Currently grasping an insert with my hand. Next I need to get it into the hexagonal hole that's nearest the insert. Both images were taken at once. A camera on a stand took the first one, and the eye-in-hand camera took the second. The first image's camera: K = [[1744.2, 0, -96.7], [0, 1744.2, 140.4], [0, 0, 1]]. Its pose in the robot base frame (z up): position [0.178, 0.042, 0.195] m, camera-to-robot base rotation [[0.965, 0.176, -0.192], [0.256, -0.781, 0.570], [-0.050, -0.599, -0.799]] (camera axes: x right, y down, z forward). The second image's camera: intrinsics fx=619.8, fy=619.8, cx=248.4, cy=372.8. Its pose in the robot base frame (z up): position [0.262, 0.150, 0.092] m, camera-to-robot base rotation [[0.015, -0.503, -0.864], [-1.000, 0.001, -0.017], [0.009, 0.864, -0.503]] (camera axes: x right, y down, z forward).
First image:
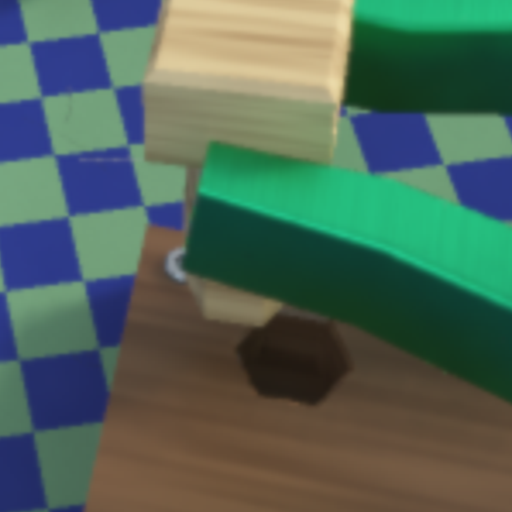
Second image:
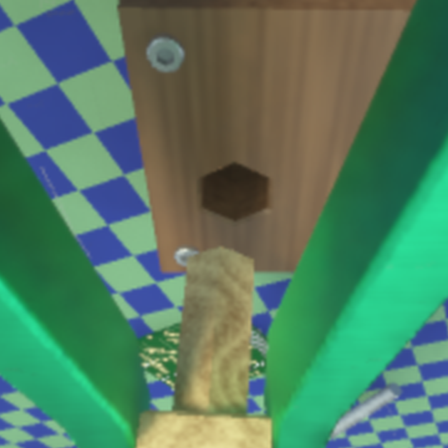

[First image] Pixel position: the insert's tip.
(240, 285)
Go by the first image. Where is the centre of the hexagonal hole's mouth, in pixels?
(292, 355)
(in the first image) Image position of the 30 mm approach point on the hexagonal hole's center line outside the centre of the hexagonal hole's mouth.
(330, 210)
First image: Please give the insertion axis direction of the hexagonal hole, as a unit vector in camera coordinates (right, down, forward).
[0.05, 0.60, 0.80]
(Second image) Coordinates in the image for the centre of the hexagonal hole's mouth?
(235, 196)
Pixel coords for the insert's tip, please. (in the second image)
(221, 267)
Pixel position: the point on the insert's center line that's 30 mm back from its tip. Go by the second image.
(209, 433)
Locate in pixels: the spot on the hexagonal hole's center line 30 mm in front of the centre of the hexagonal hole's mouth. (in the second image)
(234, 346)
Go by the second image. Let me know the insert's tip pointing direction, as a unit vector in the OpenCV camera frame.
[0.04, -0.90, 0.43]
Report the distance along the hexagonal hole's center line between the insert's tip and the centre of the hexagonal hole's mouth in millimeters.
9.2 mm
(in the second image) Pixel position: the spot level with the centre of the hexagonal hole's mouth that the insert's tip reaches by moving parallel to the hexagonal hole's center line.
(222, 227)
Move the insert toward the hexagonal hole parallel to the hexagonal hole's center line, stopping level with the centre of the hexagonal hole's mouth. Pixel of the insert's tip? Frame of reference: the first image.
(232, 326)
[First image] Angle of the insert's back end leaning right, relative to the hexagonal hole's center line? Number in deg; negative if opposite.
-5
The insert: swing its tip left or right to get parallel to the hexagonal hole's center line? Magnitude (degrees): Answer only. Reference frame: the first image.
left, 5°
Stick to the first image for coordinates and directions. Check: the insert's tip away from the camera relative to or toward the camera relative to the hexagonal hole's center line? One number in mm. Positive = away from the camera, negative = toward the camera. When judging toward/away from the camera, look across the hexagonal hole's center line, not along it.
1.9
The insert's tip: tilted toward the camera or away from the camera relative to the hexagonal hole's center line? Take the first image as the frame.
toward
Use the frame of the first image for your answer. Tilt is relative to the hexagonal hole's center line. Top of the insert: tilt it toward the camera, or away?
Toward
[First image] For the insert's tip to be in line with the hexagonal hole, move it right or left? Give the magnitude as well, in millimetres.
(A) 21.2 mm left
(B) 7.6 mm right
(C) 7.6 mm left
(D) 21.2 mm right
B
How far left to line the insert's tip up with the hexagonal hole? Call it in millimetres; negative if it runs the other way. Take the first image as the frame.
-7.6
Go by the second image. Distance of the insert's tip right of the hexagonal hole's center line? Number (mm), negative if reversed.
-2.1
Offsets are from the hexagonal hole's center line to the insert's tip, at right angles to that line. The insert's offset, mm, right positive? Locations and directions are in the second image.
-2.1 mm
